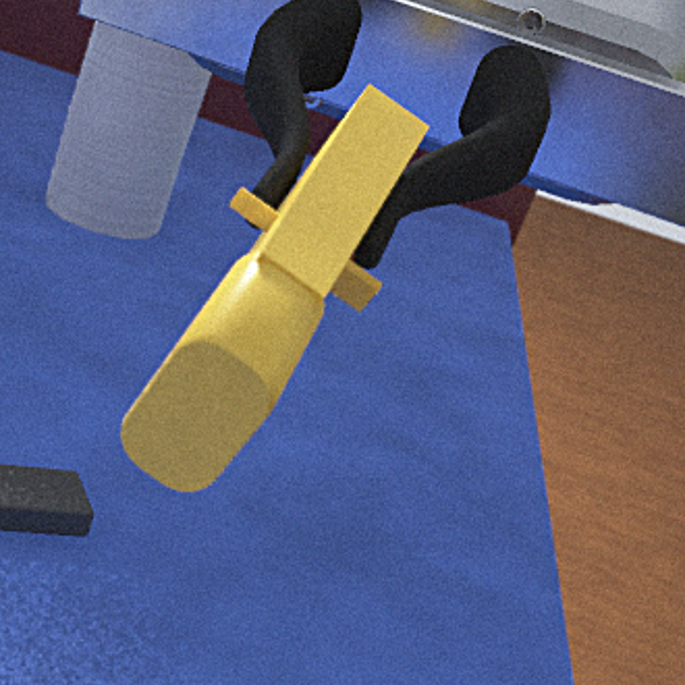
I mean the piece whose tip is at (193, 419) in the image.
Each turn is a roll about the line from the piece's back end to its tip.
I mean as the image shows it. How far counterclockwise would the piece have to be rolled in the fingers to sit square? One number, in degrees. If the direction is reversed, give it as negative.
+17

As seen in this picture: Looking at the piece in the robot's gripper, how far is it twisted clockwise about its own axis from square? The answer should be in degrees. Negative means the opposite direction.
+17

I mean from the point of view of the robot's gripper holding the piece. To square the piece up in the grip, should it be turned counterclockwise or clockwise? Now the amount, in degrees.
17° clockwise

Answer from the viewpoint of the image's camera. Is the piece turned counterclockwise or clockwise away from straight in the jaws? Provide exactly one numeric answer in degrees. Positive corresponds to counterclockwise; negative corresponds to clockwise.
-17
